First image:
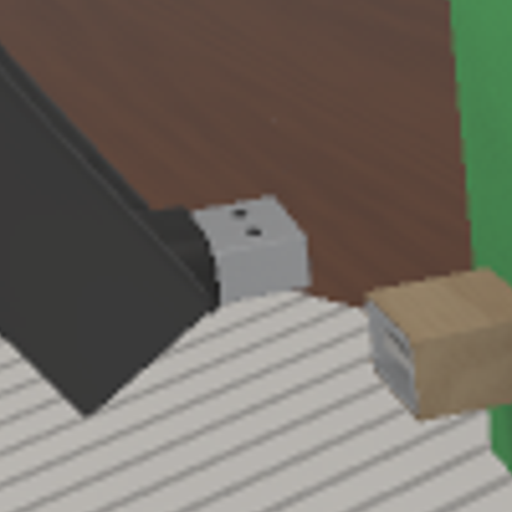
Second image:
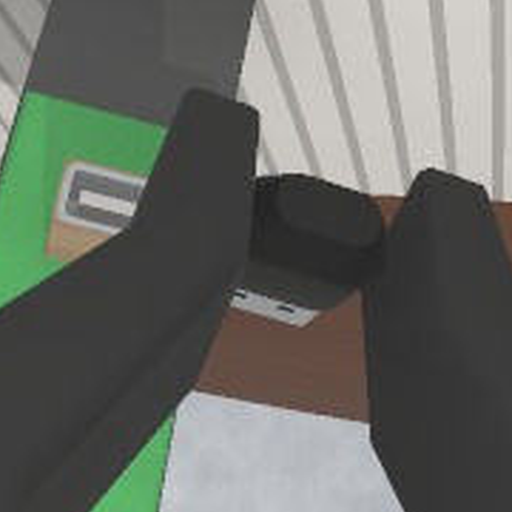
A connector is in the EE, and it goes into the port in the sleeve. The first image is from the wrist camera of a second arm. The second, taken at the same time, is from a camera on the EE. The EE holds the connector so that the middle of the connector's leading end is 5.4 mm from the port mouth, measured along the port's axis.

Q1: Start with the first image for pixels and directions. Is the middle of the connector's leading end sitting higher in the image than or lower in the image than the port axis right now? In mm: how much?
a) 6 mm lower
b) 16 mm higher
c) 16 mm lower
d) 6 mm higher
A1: b

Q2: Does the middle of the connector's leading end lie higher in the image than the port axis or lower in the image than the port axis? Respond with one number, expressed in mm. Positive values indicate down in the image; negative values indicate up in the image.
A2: -16

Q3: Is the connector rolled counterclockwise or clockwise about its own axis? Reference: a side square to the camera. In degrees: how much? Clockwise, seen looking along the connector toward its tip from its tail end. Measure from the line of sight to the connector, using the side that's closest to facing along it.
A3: 22 degrees clockwise

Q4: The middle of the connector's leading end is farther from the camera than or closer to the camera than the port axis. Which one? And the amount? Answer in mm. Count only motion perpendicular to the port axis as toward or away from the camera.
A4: 16 mm farther

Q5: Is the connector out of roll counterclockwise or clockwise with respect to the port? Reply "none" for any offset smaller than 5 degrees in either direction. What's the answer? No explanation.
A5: none

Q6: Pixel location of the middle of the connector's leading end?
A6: (292, 240)

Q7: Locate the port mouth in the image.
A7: (391, 355)

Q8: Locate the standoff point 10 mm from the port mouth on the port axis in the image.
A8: (308, 372)

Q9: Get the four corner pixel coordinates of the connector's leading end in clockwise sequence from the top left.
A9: (273, 194), (306, 235), (312, 288), (279, 245)

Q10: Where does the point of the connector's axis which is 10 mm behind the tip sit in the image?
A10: (212, 256)

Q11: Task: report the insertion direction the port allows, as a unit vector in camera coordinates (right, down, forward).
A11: [0.97, -0.19, 0.16]

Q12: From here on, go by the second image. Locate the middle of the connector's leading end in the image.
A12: (256, 289)

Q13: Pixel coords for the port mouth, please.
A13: (121, 204)

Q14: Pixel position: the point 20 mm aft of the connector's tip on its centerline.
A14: (300, 241)

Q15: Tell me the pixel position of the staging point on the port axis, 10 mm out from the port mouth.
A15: (132, 178)

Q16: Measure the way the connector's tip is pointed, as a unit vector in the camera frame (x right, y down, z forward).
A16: [-0.31, 0.38, 0.87]

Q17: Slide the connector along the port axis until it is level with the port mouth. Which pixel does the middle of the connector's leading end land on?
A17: (246, 299)

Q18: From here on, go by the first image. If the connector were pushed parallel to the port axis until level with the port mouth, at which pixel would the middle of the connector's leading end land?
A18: (335, 232)

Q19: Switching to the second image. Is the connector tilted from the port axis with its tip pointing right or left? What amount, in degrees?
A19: 0 degrees
